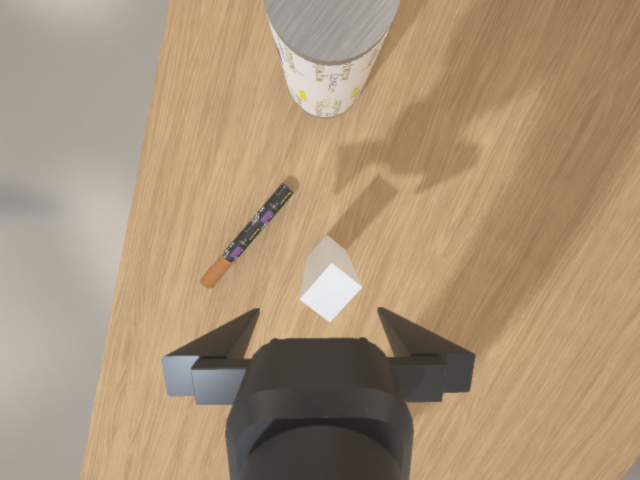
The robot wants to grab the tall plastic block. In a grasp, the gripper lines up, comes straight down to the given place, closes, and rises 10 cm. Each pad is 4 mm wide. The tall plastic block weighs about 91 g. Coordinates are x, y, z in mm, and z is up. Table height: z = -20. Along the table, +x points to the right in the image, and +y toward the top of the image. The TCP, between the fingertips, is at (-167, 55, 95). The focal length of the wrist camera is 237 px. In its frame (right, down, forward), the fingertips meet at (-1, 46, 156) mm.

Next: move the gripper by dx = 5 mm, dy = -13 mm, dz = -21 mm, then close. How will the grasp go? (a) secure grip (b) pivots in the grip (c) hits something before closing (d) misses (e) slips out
e
